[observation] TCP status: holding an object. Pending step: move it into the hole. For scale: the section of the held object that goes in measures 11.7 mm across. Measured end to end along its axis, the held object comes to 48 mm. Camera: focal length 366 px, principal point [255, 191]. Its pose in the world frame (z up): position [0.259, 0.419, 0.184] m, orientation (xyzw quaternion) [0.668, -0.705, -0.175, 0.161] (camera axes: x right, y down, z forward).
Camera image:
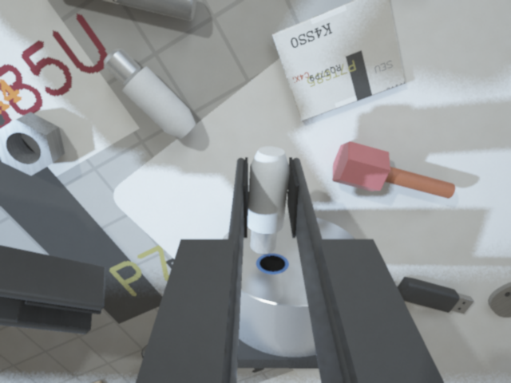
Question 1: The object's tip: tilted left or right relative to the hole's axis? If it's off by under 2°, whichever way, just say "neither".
left

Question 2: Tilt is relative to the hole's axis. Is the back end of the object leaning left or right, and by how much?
Right, 4°

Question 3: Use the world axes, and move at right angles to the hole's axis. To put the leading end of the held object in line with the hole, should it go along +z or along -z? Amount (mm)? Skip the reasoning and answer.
0.6 mm +z

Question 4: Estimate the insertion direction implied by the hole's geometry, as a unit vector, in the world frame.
[-1.00, 0.05, 0.00]

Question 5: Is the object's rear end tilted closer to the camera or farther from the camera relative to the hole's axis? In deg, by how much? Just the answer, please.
0°

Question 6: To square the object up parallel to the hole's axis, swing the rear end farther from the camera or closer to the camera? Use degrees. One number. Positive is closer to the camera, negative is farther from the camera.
0

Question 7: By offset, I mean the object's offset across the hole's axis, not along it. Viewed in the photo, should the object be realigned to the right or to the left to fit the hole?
Right

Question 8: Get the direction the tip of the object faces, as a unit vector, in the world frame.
[-0.99, 0.12, 0.00]
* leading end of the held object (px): [262, 249]
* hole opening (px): [272, 263]
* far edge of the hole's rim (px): [272, 255]
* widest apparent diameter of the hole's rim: 26 px
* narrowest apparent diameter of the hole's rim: 16 px
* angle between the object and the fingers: 90°
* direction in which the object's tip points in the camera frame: [-0.06, 0.88, 0.47]

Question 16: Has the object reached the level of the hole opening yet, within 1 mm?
no
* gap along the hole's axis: 7.8 mm
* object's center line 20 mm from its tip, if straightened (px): [263, 211]
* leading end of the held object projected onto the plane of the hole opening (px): [262, 262]
